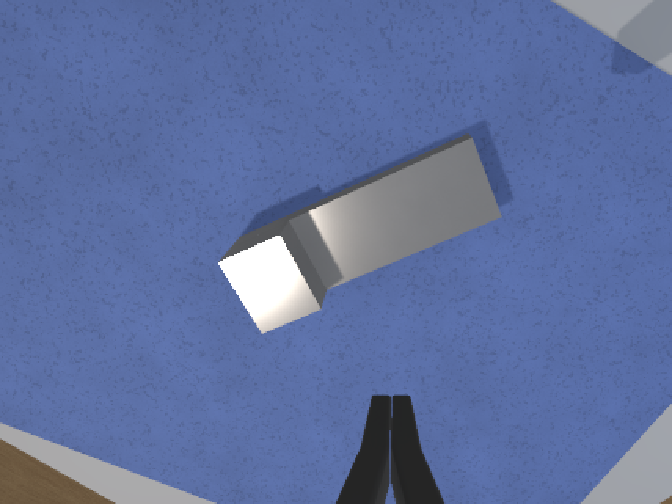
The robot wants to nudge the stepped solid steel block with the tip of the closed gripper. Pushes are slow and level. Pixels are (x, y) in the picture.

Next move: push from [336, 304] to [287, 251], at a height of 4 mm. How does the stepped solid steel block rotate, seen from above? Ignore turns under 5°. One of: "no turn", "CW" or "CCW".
CW
